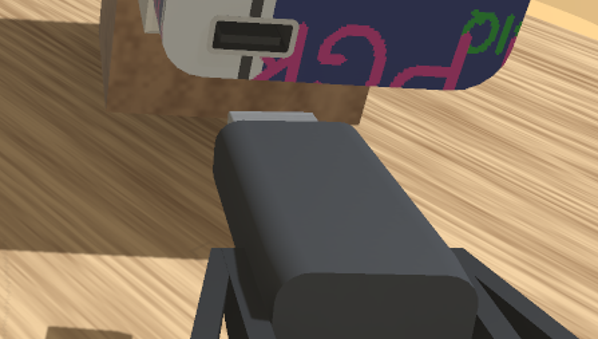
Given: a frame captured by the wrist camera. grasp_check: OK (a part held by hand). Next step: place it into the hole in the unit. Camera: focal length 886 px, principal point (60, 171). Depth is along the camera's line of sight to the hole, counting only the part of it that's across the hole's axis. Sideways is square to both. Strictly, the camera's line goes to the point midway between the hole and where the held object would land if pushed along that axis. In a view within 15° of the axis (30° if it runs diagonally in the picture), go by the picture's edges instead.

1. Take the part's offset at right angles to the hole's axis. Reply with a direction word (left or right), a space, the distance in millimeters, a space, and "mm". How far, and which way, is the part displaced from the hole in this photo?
left 3 mm
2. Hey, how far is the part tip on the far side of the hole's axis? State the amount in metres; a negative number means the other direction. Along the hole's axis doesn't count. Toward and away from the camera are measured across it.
0.004
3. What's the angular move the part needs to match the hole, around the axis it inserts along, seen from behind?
3.5 degrees clockwise
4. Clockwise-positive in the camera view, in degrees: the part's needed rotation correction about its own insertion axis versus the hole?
3.5°
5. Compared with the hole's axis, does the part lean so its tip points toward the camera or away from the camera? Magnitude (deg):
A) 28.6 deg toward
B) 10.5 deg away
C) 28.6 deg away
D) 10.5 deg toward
B
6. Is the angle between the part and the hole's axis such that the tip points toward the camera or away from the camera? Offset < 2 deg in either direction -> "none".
Away
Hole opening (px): (252, 36)
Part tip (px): (269, 126)
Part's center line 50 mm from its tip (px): (365, 308)
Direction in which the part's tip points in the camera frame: [0.04, -0.38, 0.92]
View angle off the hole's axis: 27.1 deg
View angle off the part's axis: 22.3 deg
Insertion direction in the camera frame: [0.00, -0.55, 0.84]
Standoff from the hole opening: 0.020 m
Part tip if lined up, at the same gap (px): (278, 96)
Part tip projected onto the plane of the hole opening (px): (244, 64)
